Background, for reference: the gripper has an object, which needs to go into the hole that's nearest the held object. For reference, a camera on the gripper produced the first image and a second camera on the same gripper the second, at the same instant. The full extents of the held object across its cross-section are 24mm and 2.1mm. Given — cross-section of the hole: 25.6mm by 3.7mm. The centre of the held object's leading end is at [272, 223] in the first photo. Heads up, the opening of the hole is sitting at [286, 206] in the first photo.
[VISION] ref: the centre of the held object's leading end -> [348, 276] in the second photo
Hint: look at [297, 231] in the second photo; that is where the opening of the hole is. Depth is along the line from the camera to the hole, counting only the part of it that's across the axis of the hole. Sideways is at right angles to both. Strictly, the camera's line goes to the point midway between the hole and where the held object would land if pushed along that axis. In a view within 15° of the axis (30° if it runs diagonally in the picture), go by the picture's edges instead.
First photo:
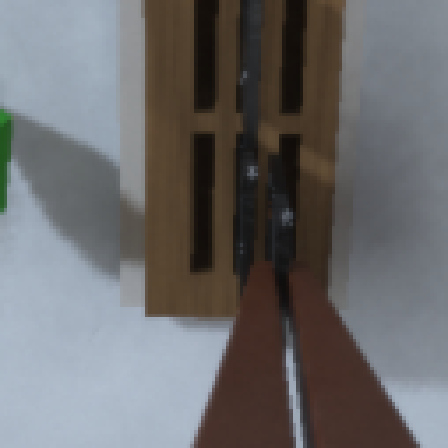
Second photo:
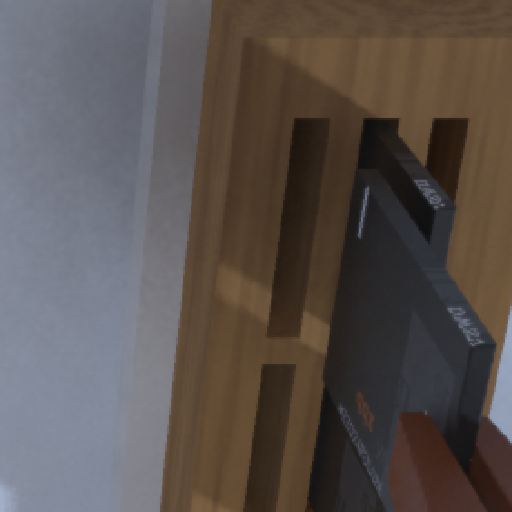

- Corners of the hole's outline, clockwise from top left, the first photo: [278, 133], [301, 134], [294, 275], [273, 275]
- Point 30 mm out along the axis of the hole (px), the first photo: [296, 280]
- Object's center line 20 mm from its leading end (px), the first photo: [277, 270]
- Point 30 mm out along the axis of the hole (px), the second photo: [385, 383]
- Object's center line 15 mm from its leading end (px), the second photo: [394, 357]
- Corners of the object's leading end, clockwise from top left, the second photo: [355, 168], [376, 168], [341, 377], [321, 377]
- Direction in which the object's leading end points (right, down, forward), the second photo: [0.00, -0.45, 0.89]
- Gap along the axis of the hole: 9 mm
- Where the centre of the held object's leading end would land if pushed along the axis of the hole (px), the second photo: [323, 236]
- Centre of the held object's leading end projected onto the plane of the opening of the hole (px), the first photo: [270, 202]

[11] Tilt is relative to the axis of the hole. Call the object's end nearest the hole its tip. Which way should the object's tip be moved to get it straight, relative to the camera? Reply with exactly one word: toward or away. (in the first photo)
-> toward

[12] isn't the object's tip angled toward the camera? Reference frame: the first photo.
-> no

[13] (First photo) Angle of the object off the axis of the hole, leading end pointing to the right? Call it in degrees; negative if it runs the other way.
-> 0

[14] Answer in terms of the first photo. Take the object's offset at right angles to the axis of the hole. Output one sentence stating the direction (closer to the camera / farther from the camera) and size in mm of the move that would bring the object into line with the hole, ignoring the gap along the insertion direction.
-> Move it 1 mm farther from the camera.
